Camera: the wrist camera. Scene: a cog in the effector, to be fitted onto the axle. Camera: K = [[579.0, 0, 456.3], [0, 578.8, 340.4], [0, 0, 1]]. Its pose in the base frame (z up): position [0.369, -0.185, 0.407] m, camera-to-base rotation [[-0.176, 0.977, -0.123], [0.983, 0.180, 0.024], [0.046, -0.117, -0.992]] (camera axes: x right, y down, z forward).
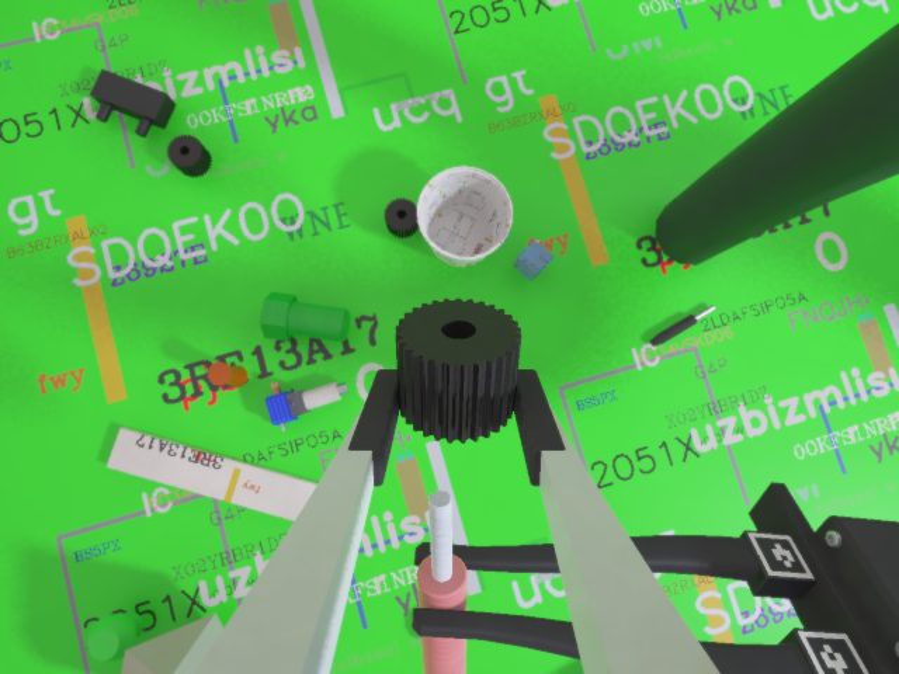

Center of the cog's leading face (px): (456, 403)
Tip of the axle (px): (440, 498)
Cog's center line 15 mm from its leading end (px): (458, 343)
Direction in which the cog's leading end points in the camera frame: [-0.02, 0.83, 0.56]
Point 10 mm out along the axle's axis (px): (439, 469)
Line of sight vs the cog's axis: 50 degrees
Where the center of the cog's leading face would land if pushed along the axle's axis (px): (456, 490)

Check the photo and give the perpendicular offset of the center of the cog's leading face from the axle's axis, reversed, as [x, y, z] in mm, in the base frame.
[2.3, -3.5, 1.6]

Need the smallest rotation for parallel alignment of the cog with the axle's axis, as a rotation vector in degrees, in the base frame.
[1, 2, 1]

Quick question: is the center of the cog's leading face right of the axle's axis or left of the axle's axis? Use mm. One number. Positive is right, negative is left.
3.9

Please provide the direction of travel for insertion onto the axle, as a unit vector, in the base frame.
[0.72, 0.16, -0.68]

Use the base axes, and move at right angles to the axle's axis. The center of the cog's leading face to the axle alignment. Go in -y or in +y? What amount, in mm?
-y, 3.5 mm

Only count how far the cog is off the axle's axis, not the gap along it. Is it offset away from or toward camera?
Away
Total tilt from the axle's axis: 2 degrees
